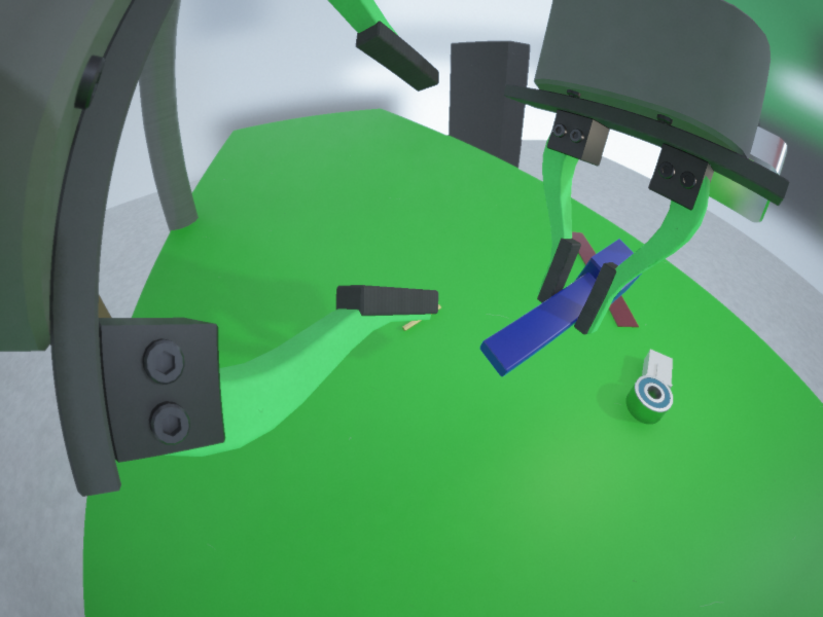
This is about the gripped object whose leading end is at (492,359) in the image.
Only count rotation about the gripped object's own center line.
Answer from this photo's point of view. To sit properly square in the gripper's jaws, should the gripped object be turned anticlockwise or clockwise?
Anticlockwise
